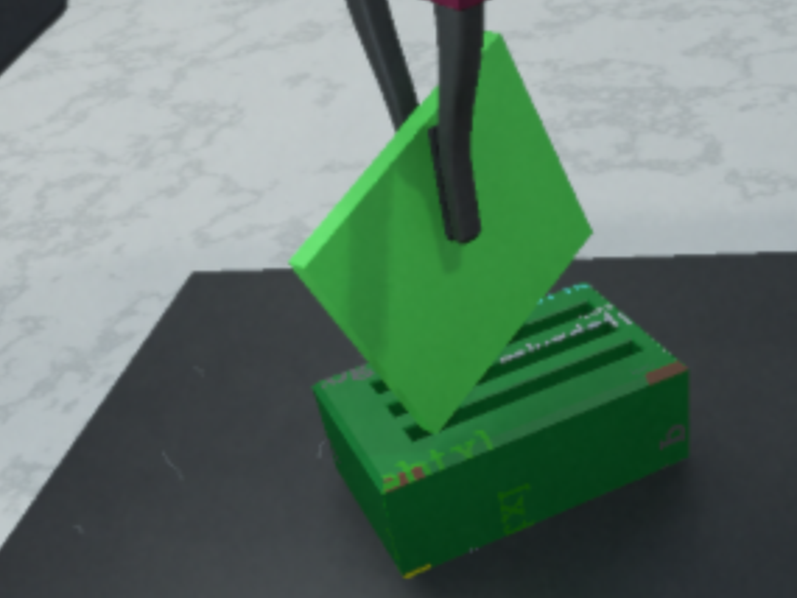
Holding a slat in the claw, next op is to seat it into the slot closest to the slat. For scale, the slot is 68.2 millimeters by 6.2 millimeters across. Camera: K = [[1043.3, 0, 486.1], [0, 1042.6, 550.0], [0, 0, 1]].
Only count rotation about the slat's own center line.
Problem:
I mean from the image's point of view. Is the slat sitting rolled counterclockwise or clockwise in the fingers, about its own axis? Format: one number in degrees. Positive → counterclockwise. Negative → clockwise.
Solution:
9
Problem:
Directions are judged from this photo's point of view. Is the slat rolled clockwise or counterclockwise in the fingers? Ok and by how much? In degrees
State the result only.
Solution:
Counterclockwise, 9°
